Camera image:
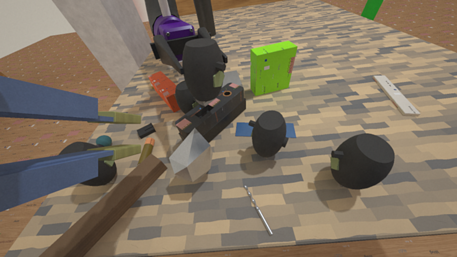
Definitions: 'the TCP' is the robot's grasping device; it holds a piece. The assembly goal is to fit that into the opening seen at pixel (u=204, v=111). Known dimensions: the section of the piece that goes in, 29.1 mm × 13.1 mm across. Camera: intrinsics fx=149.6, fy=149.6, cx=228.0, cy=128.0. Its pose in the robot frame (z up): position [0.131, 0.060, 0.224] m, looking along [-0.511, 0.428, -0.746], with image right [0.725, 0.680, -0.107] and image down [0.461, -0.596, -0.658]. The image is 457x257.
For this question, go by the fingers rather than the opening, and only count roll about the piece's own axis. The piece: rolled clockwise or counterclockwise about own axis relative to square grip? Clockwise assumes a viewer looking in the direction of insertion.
Counterclockwise
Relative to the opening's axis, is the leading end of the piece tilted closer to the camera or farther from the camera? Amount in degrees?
Closer, 3 degrees
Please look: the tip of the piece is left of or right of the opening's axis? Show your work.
Leading end at [207, 101], opening at [204, 111]
Gap along the axis ≈ 29.2 mm
Pushed straight in, it lands at [211, 116]
Its miss has a component of 5.6 px right
Scale that way ≈ 0.66 px/mm
Offset = 5.6 / 0.66 = 8.5 mm
Final answer: Right
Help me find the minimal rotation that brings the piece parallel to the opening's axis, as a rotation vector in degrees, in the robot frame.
[7, -1, 0]
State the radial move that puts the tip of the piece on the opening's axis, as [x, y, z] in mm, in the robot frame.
[-19.2, 1.7, 0.0]
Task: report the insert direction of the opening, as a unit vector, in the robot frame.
[0.00, 0.00, -1.00]
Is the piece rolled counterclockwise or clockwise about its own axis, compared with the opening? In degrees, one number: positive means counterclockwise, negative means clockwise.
+7
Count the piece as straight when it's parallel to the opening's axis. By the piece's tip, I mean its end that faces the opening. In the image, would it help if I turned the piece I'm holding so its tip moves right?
Yes
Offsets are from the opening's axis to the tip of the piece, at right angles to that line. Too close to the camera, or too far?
Too close.
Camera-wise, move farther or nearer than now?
Farther
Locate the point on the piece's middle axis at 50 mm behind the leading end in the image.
[203, 63]
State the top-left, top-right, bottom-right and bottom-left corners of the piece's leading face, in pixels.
[199, 104], [210, 96], [215, 98], [205, 106]
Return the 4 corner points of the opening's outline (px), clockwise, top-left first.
[194, 114], [208, 104], [214, 107], [200, 118]
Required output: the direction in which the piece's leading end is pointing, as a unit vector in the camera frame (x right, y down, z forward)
[0.00, 0.72, 0.70]
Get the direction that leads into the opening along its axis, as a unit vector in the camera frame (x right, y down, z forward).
[0.11, 0.66, 0.75]
